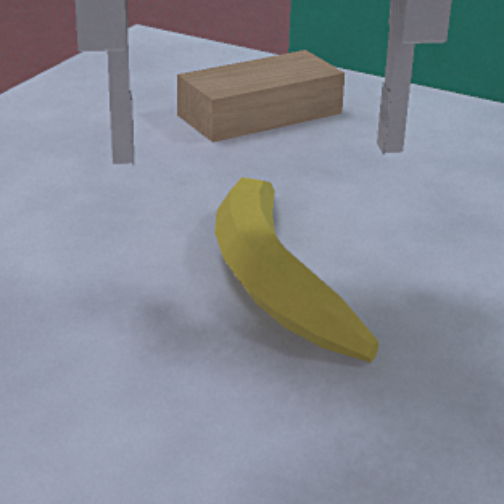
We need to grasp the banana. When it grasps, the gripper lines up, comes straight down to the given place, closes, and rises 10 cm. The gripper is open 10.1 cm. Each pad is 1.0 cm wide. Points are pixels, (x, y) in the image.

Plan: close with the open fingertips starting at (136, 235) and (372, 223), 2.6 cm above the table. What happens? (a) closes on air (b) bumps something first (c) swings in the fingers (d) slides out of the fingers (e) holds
a
